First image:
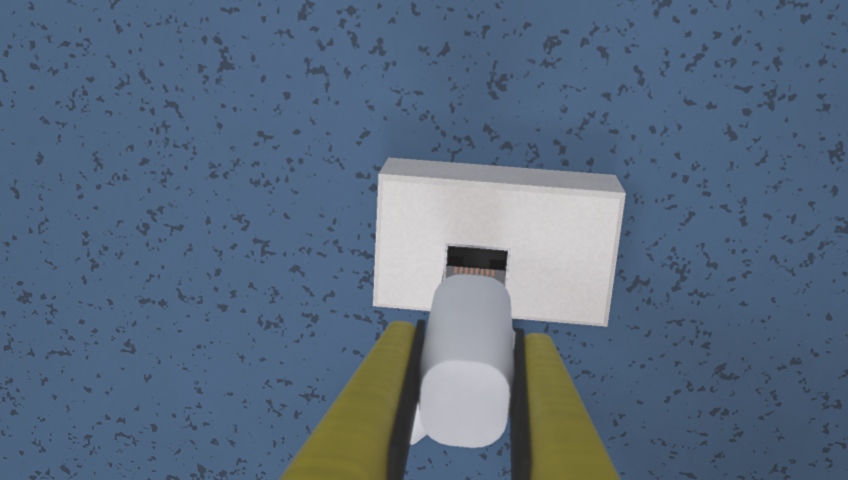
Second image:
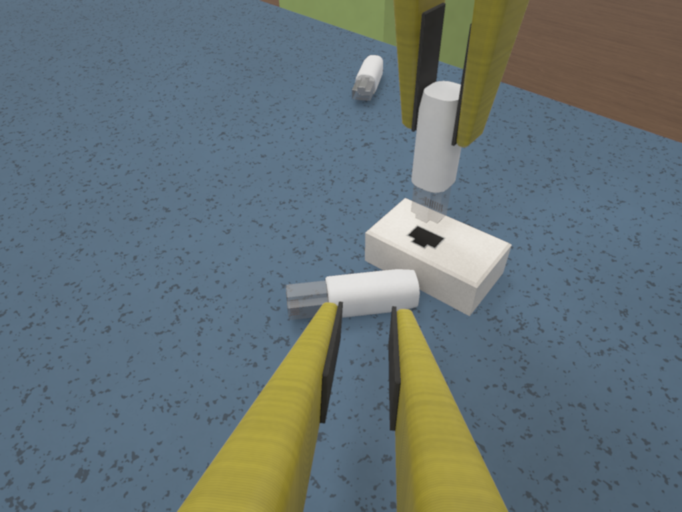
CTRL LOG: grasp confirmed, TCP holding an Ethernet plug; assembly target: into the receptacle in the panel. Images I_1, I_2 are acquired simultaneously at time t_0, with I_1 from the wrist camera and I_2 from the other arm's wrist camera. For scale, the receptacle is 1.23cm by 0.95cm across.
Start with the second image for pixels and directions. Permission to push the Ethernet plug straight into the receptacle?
Yes. It's lined up and straight, so slide it straight in.
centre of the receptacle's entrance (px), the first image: (476, 264)
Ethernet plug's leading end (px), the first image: (473, 284)
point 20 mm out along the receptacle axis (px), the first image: (473, 301)
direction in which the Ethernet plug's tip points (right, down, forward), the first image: [0.08, -0.29, 0.95]
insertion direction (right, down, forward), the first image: [0.09, -0.30, 0.95]
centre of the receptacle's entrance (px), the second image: (425, 236)
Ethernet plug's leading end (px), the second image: (428, 213)
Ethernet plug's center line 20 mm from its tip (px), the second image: (434, 168)
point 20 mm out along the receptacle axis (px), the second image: (431, 195)
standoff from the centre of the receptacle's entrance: 11 mm
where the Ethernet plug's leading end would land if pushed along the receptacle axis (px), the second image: (425, 236)
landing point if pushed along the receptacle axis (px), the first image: (474, 264)
